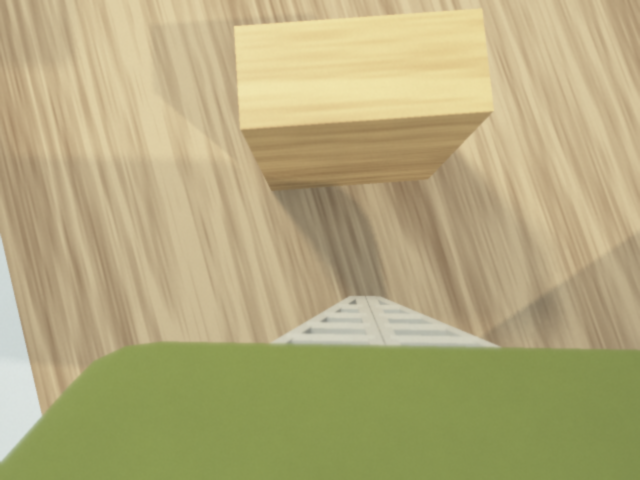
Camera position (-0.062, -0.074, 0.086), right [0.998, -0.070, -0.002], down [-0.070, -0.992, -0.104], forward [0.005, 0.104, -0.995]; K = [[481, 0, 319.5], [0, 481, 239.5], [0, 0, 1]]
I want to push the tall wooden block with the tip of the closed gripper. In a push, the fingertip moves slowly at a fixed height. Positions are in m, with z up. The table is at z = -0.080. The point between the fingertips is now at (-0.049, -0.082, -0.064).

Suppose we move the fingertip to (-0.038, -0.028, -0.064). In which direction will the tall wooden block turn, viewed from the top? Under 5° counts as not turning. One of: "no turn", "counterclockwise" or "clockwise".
counterclockwise

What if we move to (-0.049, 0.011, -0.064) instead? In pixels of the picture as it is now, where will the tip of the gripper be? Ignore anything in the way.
(341, 29)
